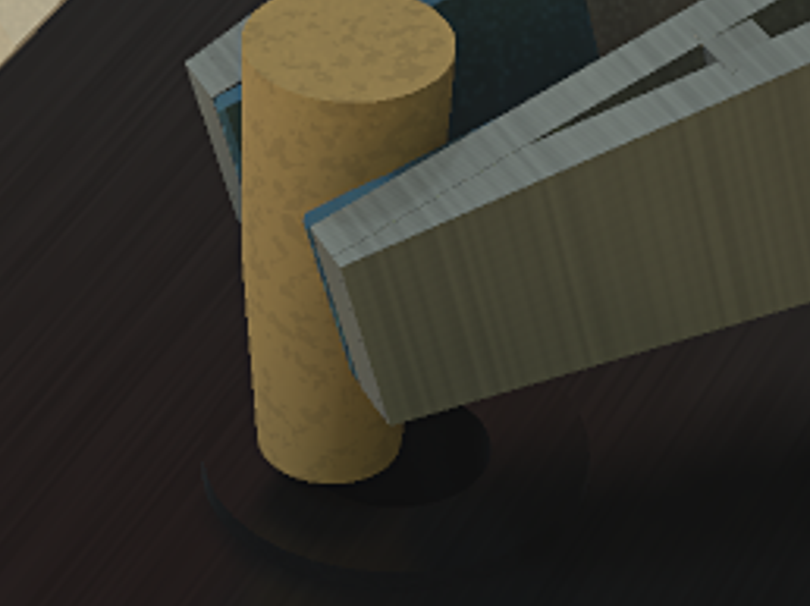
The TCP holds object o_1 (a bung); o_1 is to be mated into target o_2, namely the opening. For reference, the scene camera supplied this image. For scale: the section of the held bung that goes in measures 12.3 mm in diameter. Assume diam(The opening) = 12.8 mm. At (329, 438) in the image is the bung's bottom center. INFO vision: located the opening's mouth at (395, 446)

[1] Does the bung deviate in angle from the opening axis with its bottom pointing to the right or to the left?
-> left
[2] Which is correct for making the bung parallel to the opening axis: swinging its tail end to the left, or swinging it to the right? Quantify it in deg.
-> 2.1° left
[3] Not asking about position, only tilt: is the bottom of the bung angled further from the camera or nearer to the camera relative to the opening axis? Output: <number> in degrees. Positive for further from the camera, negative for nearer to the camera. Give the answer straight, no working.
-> +0.2
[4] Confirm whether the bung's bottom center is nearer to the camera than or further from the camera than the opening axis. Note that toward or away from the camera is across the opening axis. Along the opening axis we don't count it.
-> nearer
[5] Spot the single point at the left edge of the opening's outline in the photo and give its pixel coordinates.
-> (300, 446)
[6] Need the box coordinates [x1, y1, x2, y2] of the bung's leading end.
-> [258, 394, 400, 483]
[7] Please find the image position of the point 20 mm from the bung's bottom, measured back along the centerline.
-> (341, 188)
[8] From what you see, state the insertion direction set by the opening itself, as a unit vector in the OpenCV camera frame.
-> [0.02, 0.74, 0.67]
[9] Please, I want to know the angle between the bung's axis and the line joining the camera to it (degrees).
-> 51.3
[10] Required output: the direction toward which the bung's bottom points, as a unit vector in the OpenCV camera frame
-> [-0.01, 0.74, 0.68]
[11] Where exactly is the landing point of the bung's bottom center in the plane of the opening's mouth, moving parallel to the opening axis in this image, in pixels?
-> (329, 469)
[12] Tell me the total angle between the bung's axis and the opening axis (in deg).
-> 2.1
